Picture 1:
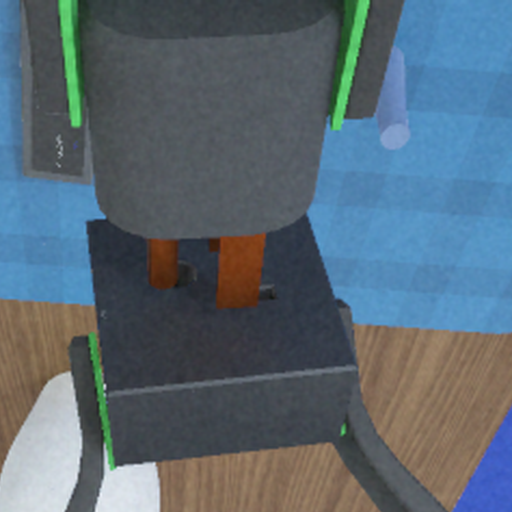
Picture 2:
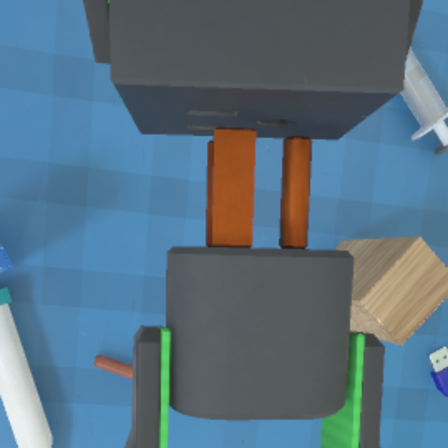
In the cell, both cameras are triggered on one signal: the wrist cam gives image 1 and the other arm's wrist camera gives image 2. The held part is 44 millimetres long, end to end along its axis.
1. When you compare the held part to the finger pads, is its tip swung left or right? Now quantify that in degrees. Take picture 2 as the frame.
left, 1°

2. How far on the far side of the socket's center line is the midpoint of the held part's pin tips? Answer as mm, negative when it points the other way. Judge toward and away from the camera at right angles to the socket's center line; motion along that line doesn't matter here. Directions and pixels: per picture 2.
-4.7

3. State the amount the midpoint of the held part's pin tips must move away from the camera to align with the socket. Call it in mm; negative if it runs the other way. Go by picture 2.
4.7

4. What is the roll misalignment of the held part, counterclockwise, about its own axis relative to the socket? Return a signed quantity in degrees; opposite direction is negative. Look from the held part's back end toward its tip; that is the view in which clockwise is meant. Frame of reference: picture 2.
-4

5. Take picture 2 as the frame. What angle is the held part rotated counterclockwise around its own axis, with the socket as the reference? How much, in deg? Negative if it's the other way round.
-4

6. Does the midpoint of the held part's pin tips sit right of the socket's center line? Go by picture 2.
yes

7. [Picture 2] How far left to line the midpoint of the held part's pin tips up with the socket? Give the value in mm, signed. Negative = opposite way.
3.4
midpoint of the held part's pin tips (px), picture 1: (199, 279)
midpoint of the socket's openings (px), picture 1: (213, 270)
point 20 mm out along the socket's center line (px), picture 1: (218, 162)
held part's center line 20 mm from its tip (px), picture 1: (203, 167)
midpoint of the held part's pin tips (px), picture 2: (261, 136)
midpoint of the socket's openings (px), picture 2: (241, 121)
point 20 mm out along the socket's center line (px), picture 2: (238, 243)
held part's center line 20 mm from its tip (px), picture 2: (257, 262)
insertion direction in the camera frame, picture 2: [0.02, -0.98, -0.18]
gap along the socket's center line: 3.0 mm
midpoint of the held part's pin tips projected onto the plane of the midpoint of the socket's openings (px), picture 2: (262, 116)
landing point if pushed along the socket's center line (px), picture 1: (199, 293)
